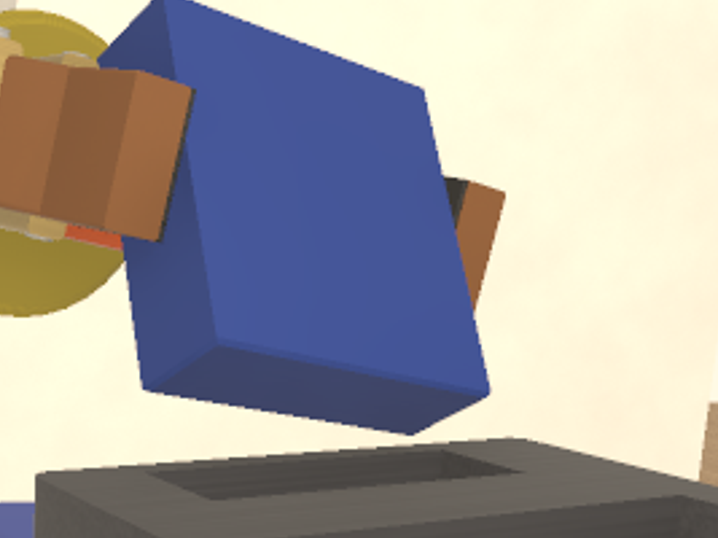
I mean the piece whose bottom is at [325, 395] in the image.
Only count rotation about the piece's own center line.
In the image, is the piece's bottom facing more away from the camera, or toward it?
Toward

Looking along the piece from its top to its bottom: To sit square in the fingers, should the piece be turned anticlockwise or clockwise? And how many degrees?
0 deg
